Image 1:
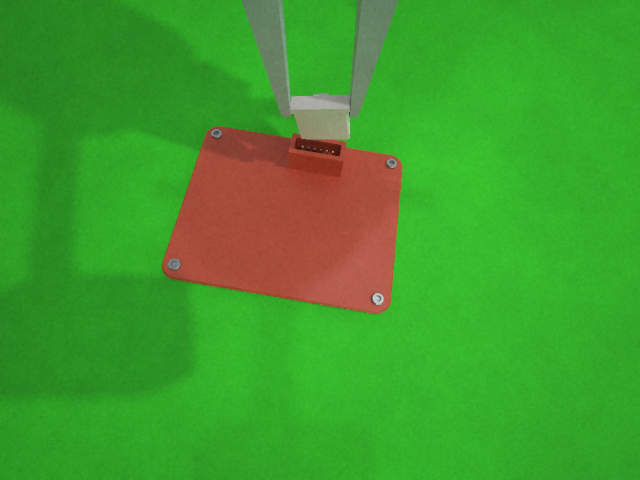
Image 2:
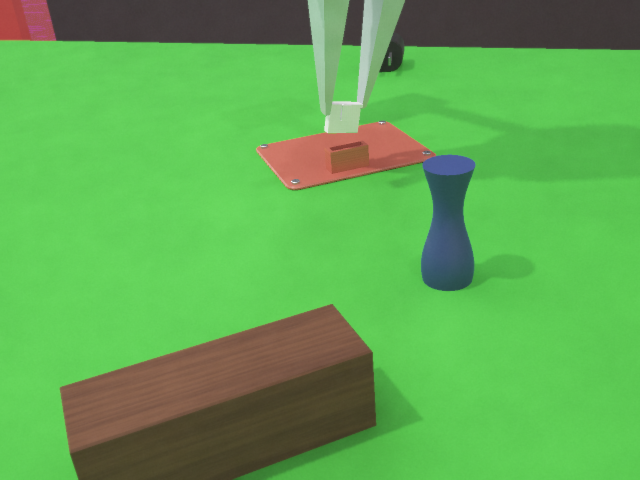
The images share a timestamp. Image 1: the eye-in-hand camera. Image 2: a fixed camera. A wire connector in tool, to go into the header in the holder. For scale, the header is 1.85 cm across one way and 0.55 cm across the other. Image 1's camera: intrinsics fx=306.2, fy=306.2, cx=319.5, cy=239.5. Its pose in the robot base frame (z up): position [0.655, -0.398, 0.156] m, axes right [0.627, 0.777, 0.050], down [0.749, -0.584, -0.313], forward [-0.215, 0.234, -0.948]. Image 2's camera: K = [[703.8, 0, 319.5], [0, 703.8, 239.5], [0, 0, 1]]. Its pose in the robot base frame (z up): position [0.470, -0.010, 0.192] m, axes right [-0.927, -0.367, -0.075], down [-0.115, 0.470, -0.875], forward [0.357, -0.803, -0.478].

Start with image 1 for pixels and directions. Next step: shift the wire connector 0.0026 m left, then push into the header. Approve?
Not yet. Tilt the wire connector's tail end 11.2° right, pivoting on its lower end. Turn it 2.6° clockwise, as seen from its tail end. Then make that move, and slide it straight in.
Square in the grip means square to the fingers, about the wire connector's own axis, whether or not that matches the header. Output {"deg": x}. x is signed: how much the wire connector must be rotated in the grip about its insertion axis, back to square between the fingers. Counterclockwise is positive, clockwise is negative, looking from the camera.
{"deg": 6.7}
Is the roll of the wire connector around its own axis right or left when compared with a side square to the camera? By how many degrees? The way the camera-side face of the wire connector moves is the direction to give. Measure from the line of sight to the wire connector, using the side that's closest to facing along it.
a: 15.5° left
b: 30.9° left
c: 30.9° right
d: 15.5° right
a
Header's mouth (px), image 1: [317, 146]
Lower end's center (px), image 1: [325, 134]
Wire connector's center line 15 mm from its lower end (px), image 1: [319, 104]
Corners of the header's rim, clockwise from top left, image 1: [296, 137], [341, 144], [339, 156], [293, 148]
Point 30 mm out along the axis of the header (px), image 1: [322, 88]
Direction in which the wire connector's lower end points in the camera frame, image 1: [0.15, 0.33, 0.93]
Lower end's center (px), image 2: [340, 131]
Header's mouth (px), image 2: [346, 146]
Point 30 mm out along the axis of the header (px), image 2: [343, 92]
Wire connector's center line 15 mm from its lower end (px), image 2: [344, 104]
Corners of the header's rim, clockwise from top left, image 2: [328, 147], [359, 141], [363, 144], [332, 151]
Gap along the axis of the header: 0.0086 m
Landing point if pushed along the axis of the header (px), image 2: [341, 146]
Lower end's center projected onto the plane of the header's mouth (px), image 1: [324, 148]
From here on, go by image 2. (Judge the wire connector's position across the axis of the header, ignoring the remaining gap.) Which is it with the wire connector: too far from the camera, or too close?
Too close to the camera, 0.9 mm.
